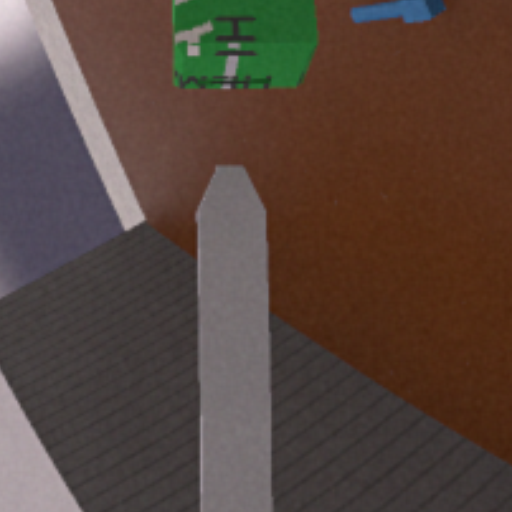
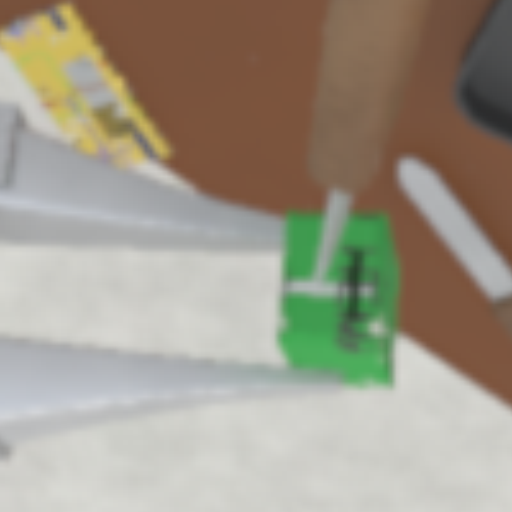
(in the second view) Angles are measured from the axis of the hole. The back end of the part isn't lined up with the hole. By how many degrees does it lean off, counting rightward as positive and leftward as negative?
+8°
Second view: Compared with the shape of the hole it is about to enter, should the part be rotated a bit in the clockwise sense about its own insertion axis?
No
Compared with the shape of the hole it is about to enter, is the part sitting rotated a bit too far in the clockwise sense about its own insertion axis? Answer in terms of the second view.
Yes
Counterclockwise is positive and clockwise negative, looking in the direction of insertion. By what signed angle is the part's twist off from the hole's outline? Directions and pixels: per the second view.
-17°
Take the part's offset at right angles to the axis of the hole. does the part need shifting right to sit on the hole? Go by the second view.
yes
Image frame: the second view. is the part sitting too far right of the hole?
no
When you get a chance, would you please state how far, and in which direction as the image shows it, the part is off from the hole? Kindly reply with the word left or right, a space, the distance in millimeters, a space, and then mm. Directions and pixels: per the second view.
left 3.5 mm
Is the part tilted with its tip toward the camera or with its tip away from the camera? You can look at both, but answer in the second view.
It's tilted 3° with its tip away from the camera.
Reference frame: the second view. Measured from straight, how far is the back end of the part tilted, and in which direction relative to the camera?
3°, toward the camera
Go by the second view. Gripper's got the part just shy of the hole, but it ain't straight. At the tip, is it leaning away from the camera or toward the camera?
Away
